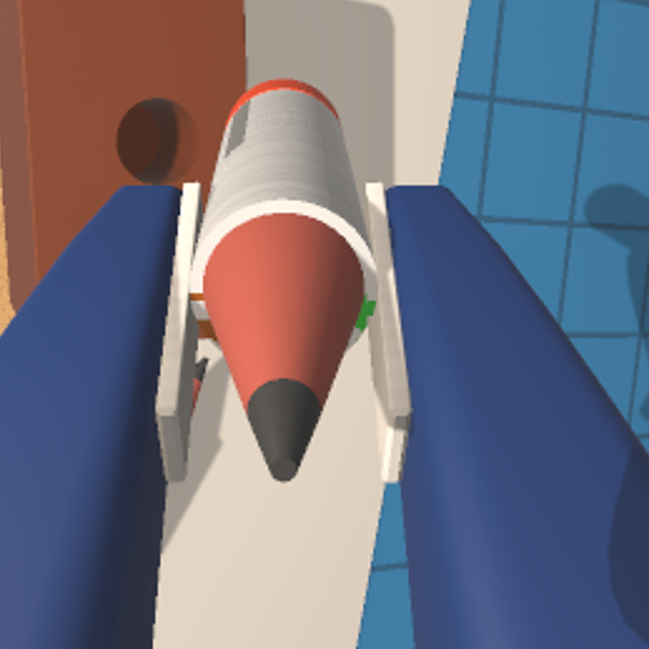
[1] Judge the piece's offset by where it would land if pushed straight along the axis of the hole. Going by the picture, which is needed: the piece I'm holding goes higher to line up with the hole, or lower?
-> lower

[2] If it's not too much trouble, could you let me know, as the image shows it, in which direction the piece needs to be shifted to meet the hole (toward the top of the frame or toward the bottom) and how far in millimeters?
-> Toward the bottom of the frame, 3 mm

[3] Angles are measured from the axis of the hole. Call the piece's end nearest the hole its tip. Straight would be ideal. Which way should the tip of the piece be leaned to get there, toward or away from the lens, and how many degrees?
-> Toward the lens, 24°

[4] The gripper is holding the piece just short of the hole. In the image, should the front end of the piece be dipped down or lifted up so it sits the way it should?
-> down

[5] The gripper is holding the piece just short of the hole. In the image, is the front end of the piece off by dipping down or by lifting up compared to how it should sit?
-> up

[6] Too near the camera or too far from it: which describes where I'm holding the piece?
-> Too near the camera.

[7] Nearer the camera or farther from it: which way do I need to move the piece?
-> Farther from it.
